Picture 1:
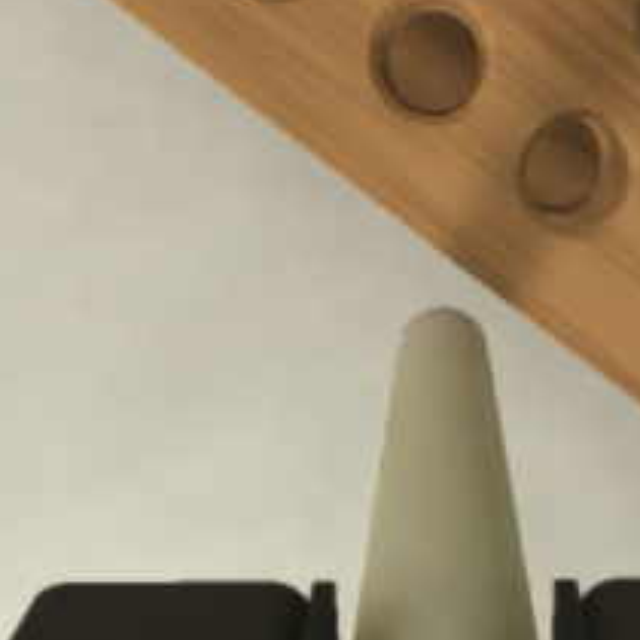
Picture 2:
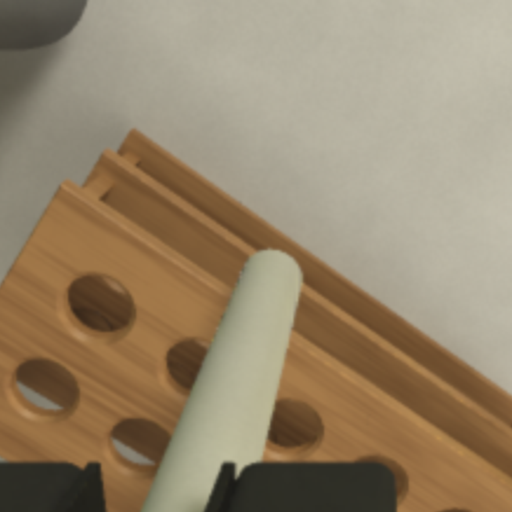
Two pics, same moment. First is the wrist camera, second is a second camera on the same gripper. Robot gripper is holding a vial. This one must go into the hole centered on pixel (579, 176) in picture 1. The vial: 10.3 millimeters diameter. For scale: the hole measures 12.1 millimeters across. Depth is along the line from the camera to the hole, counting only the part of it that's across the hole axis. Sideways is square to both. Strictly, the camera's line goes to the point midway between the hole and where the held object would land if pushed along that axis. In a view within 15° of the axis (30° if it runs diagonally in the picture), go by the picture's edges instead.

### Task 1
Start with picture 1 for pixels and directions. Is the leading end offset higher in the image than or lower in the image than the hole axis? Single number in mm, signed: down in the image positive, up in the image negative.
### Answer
19
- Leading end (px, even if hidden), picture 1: (443, 349)
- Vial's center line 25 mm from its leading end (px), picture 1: (443, 407)
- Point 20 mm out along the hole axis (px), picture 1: (603, 193)
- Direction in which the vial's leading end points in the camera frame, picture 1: [-0.01, -0.36, 0.93]
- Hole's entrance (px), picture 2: (194, 371)
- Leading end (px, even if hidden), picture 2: (272, 276)
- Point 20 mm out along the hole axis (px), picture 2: (171, 425)
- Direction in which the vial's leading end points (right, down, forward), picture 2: [0.00, -0.46, 0.89]
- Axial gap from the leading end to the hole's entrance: 2 mm
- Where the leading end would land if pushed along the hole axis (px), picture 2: (273, 272)
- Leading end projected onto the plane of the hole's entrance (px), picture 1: (443, 345)
